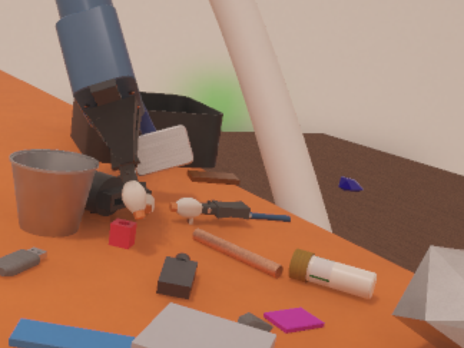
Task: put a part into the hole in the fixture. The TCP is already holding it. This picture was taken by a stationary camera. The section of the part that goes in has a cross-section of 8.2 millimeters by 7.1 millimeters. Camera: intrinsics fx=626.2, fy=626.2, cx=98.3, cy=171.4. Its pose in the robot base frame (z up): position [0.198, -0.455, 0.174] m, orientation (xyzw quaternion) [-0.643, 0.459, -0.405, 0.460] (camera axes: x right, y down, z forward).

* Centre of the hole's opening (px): [123, 223]
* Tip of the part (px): [140, 218]
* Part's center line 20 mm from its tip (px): [133, 192]
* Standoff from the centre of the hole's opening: 12 mm
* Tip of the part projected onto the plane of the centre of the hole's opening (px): [138, 234]
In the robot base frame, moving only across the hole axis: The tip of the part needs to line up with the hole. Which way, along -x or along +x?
+x
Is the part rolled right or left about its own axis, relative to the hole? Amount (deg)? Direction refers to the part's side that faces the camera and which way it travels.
Unclear from this view: probably between 8.0° right and 67.0° right. A closer look or another angle would help.
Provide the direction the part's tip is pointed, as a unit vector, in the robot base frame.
[-0.37, -0.43, -0.82]
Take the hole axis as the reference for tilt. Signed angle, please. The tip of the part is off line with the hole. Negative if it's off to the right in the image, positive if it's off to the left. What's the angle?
-21.4°
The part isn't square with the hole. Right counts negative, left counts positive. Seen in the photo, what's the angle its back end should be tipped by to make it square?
-21.4°
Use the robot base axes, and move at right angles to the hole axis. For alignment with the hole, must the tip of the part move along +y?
Yes
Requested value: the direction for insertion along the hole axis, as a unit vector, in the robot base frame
[0.00, 0.00, -1.00]
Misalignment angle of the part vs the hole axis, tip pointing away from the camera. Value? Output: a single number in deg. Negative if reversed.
-28.2
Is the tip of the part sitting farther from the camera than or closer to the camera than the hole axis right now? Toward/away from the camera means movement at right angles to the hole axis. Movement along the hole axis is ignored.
Closer
